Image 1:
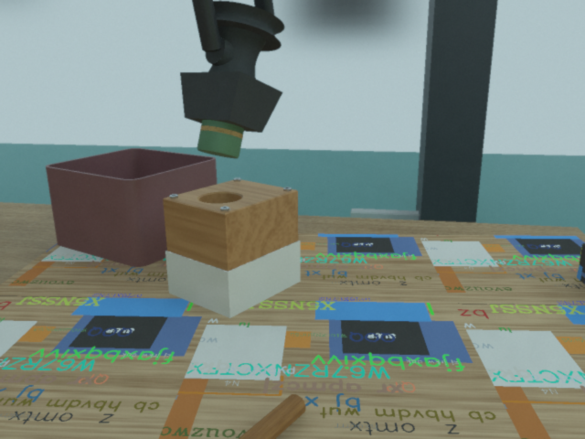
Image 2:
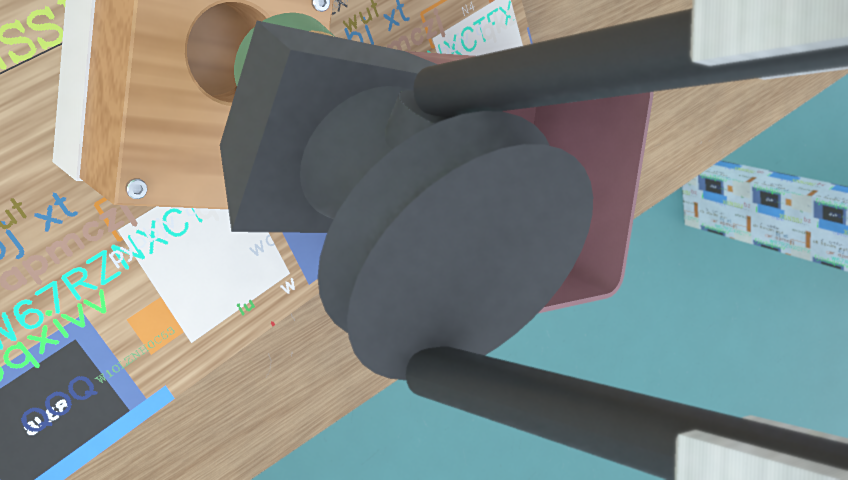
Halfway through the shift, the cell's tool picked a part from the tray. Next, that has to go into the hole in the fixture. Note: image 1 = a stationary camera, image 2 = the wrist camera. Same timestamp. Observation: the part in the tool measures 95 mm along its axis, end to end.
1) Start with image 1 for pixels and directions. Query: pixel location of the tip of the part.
(217, 154)
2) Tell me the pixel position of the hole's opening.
(220, 197)
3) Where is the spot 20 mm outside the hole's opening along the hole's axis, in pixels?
(218, 169)
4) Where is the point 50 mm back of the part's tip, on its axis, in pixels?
(231, 82)
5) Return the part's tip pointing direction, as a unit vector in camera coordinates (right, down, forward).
[-0.19, 0.98, 0.02]
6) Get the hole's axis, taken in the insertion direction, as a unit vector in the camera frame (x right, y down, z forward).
[0.01, 0.95, 0.31]
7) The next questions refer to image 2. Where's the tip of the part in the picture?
(283, 62)
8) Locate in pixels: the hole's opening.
(236, 53)
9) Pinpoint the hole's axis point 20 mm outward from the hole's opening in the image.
(265, 58)
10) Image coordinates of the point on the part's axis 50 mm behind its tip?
(370, 155)
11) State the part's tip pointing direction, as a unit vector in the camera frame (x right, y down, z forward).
[-0.52, -0.58, 0.62]
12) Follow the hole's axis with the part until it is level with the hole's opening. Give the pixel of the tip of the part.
(237, 53)
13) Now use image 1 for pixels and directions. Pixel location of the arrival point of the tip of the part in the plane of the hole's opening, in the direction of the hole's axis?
(220, 197)
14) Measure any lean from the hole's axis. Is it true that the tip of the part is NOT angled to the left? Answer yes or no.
no
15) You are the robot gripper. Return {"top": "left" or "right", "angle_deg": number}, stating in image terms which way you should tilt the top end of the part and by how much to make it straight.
{"top": "left", "angle_deg": 13.7}
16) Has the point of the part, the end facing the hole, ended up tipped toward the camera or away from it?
Toward the camera
